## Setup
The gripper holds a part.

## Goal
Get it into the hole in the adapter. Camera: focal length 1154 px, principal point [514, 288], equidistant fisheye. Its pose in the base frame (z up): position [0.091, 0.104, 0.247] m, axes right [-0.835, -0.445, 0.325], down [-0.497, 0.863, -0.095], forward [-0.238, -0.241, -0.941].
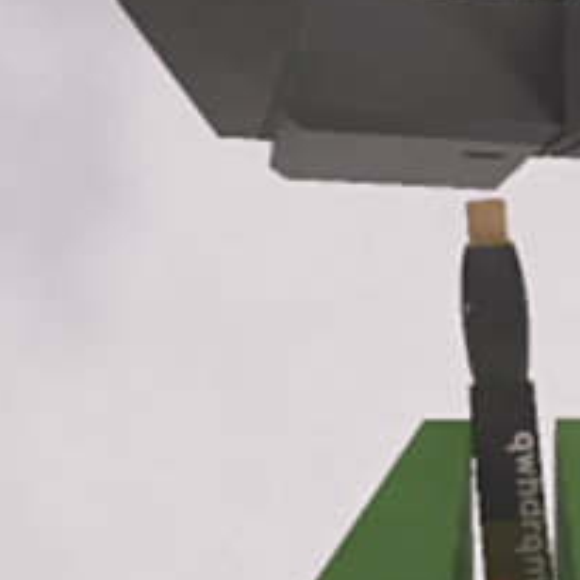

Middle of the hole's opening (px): [483, 155]
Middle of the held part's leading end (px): [485, 201]
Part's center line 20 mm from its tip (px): [501, 394]
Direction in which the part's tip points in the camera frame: [-0.09, -0.95, 0.30]
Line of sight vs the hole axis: 75°
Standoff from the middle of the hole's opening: 5.3 mm
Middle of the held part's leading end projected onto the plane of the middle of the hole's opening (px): [485, 151]
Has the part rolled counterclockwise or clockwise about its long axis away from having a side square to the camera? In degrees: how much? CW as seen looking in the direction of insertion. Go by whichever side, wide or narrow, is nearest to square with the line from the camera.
Can't tell exactly from this view: somewhere between 20° clockwise and 13° counterclockwise. I'd look again from closer, or from another side.
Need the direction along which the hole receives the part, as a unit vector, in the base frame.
[0.46, -0.89, -0.05]
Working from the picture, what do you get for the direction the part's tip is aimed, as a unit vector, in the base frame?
[0.48, -0.85, -0.22]
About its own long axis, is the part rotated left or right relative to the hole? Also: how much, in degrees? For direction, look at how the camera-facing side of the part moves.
Can't tell exactly from this view: probably between 42° left and 10° left. A closer look or another angle would help.
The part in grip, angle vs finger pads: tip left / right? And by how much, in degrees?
5° left
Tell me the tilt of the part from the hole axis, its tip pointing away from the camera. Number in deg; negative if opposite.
9
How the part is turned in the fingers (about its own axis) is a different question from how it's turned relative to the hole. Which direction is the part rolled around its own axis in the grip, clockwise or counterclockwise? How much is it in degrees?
Can't tell exactly from this view: probably between 22° clockwise and 11° counterclockwise. I'd look again from closer, or from another side.
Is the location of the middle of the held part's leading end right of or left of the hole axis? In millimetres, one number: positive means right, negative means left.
0.2
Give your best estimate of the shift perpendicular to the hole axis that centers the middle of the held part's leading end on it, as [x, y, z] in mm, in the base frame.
[-0.3, -0.1, -1.7]
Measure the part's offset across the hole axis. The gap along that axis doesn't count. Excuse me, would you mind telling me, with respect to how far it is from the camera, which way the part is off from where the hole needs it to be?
Too near the camera
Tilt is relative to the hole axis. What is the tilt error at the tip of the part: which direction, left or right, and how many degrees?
Left, 5°
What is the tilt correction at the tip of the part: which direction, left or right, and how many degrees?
Right, 5°
